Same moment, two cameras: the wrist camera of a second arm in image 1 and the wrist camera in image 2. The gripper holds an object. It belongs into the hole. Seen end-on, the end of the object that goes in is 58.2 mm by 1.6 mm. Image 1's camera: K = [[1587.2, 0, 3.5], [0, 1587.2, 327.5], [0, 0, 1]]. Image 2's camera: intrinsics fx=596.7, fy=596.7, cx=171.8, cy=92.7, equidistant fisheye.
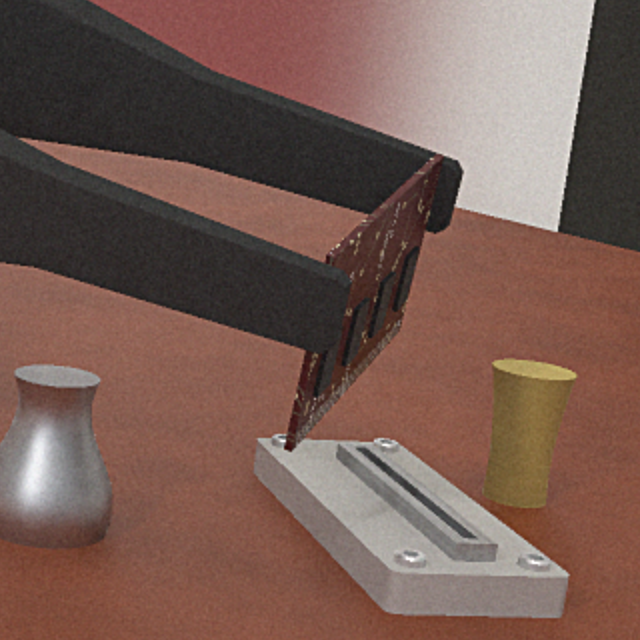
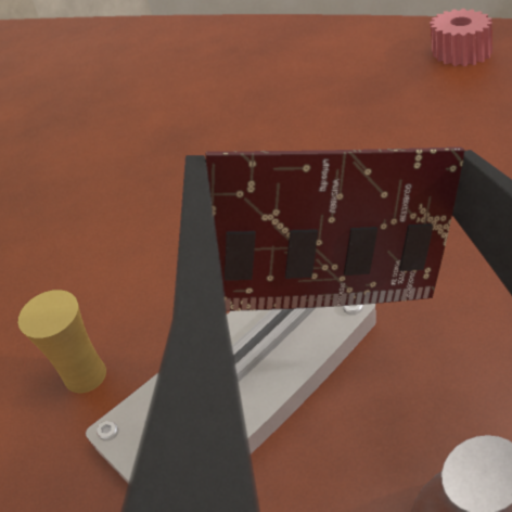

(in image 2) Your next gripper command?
Swing the object's tail end 14.9° left and 9.5° toward the camera, pivoting on its lower end. Turn it 39.0° counterclockwise, as seen from its tail end. Move the object 23.6 mm left and 10.1 mm away from the camera. Then slide it straight in.
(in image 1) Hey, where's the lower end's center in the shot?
(345,386)
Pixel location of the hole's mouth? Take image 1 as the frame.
(410,488)
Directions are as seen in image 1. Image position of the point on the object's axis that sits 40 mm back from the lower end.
(389,204)
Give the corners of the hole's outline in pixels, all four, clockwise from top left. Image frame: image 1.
(353,446), (365,447), (478,538), (463,538)
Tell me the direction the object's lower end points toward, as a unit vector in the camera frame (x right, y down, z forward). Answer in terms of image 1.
[-0.09, 0.86, 0.50]
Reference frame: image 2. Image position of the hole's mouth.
(239,355)
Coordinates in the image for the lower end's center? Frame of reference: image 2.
(321,305)
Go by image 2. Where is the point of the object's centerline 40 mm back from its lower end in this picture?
(342,154)
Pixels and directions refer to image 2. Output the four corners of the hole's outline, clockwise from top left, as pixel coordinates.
(157,420), (304,288), (311,292), (164,426)
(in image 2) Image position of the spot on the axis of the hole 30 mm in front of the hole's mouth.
(218,285)
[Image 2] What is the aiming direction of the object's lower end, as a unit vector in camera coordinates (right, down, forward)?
[0.00, 0.95, 0.30]
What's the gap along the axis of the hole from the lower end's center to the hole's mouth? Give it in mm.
24.6 mm
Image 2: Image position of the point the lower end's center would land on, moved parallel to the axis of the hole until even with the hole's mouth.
(329,362)
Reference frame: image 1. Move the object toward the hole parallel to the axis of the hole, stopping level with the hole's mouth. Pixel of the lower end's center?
(329,504)
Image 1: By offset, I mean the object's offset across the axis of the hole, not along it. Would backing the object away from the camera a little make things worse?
No
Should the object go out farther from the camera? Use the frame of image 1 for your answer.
Yes
